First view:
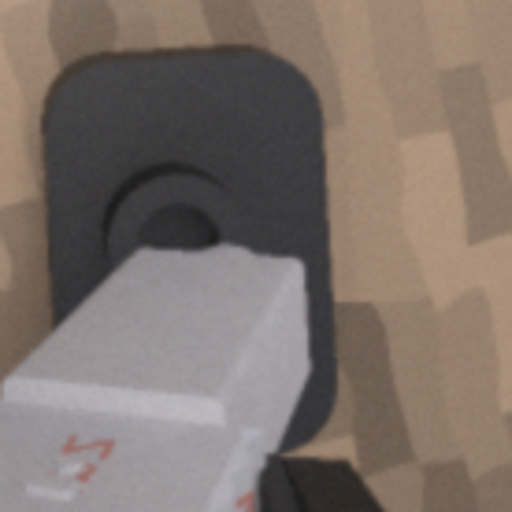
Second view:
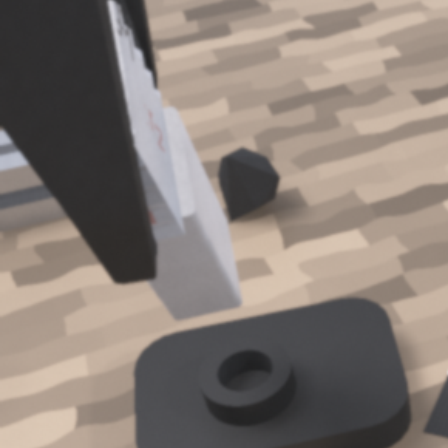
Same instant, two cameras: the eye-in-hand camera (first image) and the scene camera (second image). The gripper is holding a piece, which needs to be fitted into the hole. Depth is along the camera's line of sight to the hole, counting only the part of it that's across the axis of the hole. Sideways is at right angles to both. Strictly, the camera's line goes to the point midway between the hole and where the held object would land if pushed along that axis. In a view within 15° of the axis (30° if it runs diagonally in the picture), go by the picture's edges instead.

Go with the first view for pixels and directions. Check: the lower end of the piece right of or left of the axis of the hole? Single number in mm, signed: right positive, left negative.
3
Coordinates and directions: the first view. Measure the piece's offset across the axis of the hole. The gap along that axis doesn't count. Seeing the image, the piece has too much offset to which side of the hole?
The right
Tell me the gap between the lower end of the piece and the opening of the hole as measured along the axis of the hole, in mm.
27 mm
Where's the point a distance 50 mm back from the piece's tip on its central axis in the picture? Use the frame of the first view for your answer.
(108, 472)
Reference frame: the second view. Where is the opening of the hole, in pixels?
(245, 370)
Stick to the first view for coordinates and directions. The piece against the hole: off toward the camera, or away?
toward the camera
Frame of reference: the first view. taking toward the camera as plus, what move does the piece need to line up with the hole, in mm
-1 mm
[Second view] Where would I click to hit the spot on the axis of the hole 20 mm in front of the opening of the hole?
(226, 307)
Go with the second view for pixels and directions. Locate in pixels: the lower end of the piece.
(208, 281)
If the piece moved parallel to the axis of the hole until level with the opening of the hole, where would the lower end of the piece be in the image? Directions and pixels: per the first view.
(190, 229)
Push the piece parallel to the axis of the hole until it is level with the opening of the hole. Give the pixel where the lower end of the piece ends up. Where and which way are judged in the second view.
(234, 366)
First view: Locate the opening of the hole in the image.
(178, 245)
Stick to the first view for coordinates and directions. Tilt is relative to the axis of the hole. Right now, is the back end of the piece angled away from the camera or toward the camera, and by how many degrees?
Toward the camera, 14.2 degrees
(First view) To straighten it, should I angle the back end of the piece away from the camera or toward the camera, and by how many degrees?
Away from the camera, 14.2 degrees
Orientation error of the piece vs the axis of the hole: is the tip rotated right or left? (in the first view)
right
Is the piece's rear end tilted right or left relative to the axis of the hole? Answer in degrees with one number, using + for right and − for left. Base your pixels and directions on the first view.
-20.5
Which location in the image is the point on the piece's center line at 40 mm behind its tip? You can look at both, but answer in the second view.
(157, 192)
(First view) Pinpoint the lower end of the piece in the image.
(232, 293)
